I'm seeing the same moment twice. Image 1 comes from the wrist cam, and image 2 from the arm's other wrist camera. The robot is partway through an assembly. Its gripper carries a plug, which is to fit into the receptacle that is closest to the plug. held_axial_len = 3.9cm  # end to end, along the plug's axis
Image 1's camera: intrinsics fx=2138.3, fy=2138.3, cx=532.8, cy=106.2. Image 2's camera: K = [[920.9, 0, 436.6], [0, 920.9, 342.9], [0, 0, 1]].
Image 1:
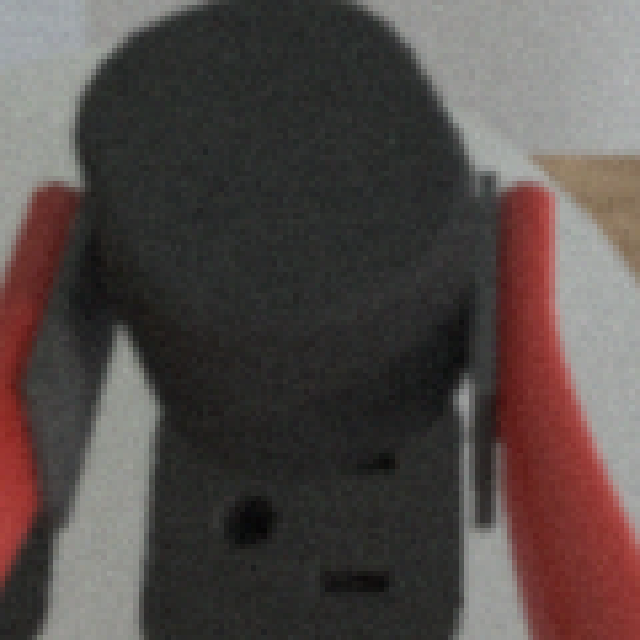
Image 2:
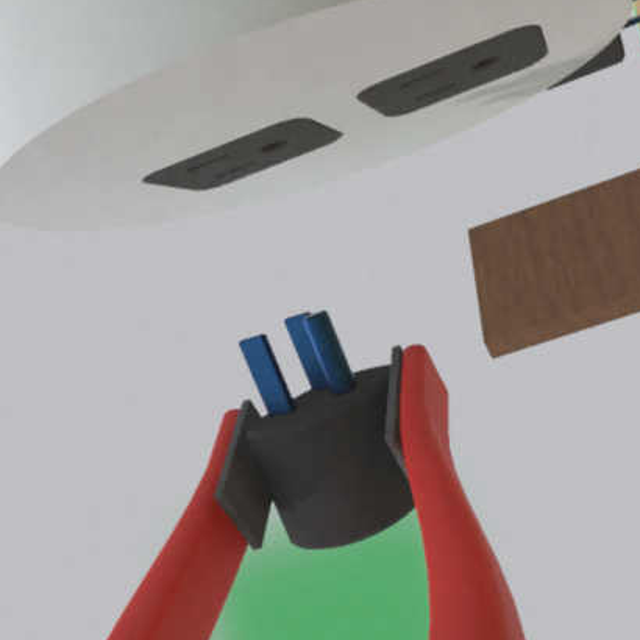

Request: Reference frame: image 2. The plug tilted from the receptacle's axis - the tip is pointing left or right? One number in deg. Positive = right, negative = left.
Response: -3
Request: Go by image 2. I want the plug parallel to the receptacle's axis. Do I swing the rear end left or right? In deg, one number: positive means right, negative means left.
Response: -3
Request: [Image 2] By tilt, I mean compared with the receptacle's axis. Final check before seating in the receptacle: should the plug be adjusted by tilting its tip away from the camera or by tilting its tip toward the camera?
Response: It should be adjusted by tilting its tip 7° away from the camera.
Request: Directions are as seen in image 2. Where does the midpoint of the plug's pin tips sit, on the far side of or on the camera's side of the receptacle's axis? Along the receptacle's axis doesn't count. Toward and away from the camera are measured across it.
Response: far side
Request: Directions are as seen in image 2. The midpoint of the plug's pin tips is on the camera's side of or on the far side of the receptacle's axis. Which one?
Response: far side
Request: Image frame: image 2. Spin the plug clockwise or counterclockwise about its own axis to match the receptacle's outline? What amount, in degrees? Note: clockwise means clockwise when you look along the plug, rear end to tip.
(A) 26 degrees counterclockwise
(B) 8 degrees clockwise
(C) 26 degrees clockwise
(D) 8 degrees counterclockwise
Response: C
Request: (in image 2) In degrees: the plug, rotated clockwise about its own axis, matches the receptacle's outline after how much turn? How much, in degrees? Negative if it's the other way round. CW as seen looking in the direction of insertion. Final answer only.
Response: 26
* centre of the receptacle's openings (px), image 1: (305, 519)
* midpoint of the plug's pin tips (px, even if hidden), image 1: (308, 401)
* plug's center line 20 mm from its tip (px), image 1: (291, 282)
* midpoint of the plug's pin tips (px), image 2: (292, 320)
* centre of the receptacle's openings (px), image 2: (248, 157)
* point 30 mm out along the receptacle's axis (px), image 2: (301, 312)
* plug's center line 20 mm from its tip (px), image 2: (332, 418)
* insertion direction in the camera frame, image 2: [-0.32, -0.95, -0.03]
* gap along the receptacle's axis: 30.8 mm
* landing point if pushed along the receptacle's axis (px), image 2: (238, 162)
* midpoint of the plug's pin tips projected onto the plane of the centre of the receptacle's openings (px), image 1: (329, 509)
